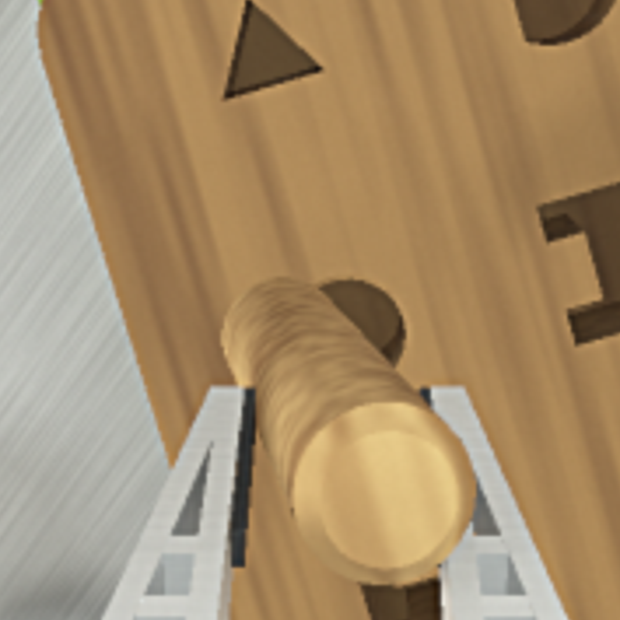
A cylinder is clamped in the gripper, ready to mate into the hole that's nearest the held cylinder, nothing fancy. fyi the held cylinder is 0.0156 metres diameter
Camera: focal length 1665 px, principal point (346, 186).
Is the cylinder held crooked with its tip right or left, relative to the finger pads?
left

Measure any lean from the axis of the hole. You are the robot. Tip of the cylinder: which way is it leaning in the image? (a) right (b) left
b

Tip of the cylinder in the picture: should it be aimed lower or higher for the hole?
higher

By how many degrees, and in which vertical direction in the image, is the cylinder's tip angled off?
2° down

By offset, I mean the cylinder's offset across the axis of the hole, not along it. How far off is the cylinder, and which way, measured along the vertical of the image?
4.1 mm toward the top
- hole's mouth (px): (349, 336)
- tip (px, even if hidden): (280, 333)
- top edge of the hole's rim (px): (349, 280)
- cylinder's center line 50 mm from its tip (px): (333, 414)
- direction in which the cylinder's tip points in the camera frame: [-0.15, -0.08, 0.99]
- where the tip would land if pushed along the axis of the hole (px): (285, 308)
